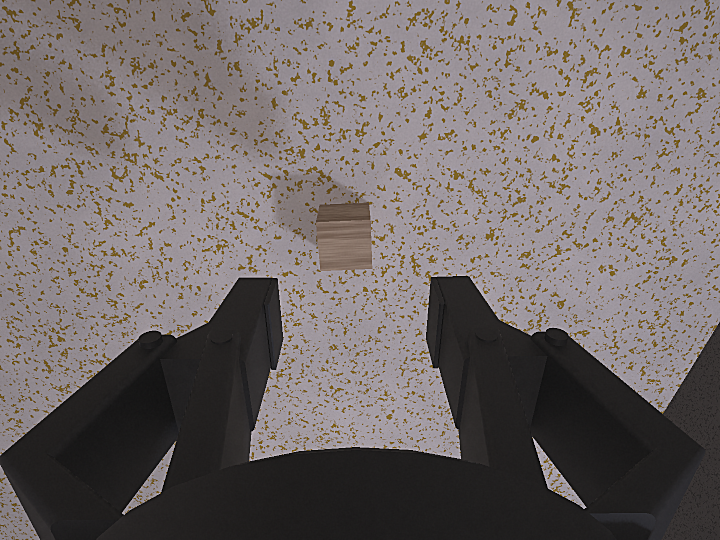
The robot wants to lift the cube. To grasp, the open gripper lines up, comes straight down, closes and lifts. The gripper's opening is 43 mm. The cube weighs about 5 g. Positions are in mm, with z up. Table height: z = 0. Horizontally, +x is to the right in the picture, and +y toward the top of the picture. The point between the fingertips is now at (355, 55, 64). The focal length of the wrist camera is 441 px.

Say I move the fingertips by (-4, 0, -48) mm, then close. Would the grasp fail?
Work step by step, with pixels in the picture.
Open fingertips: (287, 243) and (397, 242)
Their height above the table: 15 mm
Way in: clear.
The fingers overlap it by 5 mm from their tips.
Width at the pads: 20 mm
Once gripped, the pads press on it head-on.
Weight: about 5 g
Center of mass: (345, 236), 2 mm horizontally from the middle of where it's gripped
The pads can hold that.
Answer: No
